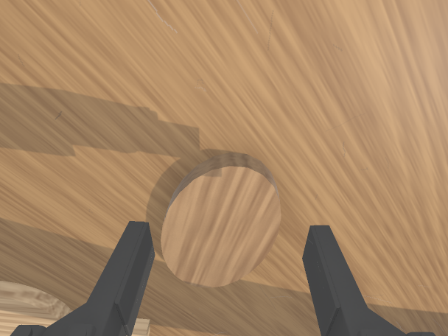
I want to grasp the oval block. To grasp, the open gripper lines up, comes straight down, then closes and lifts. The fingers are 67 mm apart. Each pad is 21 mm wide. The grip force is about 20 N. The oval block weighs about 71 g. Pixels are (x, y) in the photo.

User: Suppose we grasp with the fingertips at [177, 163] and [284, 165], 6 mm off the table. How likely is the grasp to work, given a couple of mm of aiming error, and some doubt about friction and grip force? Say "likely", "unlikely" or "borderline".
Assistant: borderline
